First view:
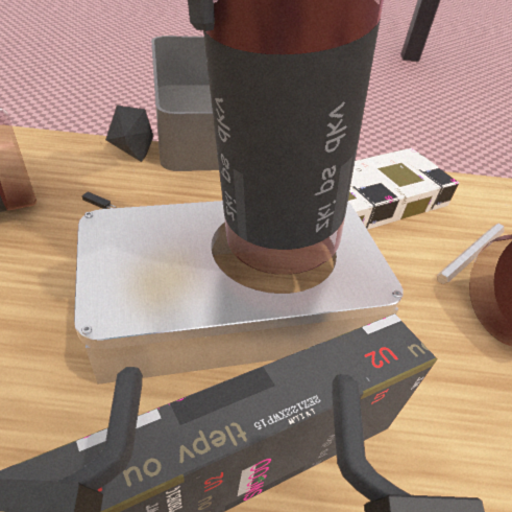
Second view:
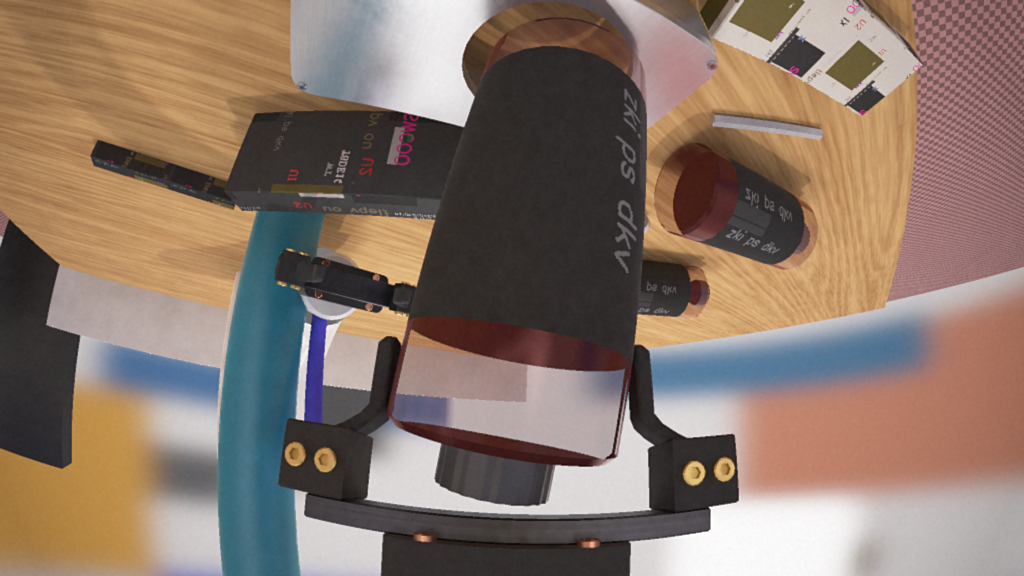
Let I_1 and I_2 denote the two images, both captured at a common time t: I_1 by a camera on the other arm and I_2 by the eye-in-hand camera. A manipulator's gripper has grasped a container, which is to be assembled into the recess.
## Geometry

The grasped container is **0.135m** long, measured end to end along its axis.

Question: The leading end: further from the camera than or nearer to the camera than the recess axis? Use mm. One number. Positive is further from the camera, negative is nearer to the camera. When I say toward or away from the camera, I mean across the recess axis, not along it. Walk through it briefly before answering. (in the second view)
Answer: The second view: leading end at [566, 78], recess at [547, 71]
The first view: leading end at [283, 234], recess at [273, 247]
Let g be the gap along the axis, d the offset away from the second view's camera, and s the offset to the right in the second view
s ≈ 6.7 mm
In the second view it looks 2.7 mm out along the axis: 0.66 g + 0.75 d - 0.02 s = 2.7
In the first view it looks 7.5 mm out along the axis: 0.77 g - 0.4 d + 0.51 s = 7.5
Solving: g = 5.0 mm, d = -0.6 mm
=> -0.6

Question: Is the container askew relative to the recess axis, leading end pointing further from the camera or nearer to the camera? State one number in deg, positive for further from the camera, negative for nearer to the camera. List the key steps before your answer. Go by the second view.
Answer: If it were straight, the container would be seen about 43° from end-on
It's seen about 42° from end-on
Its back end leans 43 - 42 = 1° nearer to the camera, so its leading end points further from the camera
=> 1

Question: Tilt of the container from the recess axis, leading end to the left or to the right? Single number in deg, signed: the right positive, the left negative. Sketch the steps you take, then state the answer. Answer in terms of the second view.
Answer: Leading end at [566, 78]
50 mm back along its center line: [547, 189]
If it were straight, that would be at [572, 192]
The difference has a component of 24.8 px to the left
At about 3.36 px/mm, that's 24.8 / 3.36 = 7.4 mm
Its back end leans asin(7.4 / 50) = 9° that way, so its leading end points to the right
=> 9

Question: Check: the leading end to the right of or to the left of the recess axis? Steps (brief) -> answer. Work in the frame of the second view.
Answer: Leading end at [566, 78], recess at [547, 71]
Gap along the axis ≈ 5.0 mm
Pushed straight in, it lands at [565, 70]
Its miss has a component of 18.0 px to the right
Scale that way ≈ 2.69 px/mm
Offset = 18.0 / 2.69 = 6.7 mm
=> Right
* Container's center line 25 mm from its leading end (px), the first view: [284, 194]
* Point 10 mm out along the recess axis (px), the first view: [276, 232]
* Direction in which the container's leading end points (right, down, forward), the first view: [0.07, 0.59, 0.81]
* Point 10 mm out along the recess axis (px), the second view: [548, 89]
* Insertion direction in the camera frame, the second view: [0.04, -0.96, 0.28]
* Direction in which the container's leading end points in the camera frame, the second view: [0.19, -0.94, 0.28]
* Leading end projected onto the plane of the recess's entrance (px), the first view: [281, 241]

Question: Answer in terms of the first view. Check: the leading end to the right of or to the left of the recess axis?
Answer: Right

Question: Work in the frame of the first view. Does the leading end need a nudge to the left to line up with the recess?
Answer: Yes
